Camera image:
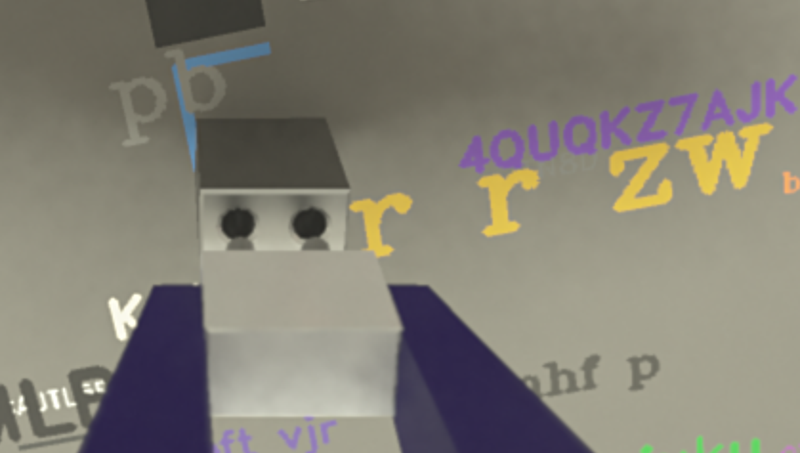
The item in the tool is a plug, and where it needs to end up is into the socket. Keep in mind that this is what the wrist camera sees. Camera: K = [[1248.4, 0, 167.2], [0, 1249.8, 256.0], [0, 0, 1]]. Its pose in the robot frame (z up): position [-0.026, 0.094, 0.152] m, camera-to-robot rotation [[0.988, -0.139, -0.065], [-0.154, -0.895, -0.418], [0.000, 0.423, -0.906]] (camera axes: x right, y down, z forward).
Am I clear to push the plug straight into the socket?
Yes. It's lined up and straight, so slide it straight in.

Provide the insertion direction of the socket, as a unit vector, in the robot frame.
[0.00, 0.00, -1.00]

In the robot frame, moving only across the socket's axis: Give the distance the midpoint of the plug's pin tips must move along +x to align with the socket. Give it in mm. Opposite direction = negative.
0.1

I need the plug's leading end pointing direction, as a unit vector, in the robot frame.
[0.00, 0.00, -1.00]

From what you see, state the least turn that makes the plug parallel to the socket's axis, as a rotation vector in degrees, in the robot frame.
[0, 0, 0]
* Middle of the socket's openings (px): (274, 226)
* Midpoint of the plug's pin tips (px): (277, 250)
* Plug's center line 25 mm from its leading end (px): (300, 369)
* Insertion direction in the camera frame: [0.00, -0.42, 0.91]
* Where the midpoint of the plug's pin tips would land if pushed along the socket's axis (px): (273, 227)
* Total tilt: 0 degrees
